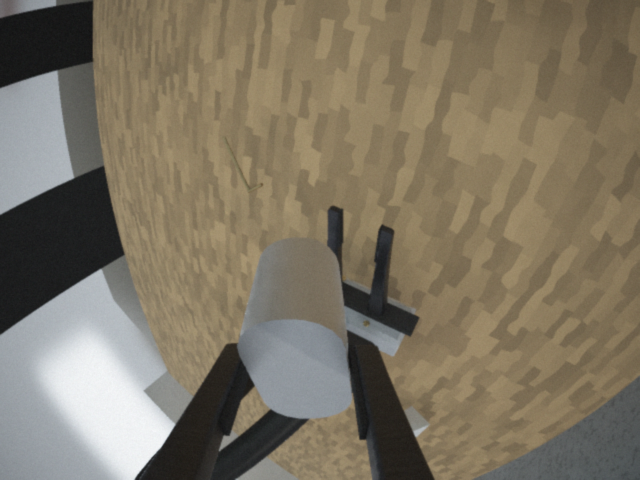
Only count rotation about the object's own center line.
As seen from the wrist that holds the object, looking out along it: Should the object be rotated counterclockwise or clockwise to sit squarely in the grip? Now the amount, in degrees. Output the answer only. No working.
Clockwise, 7.9°
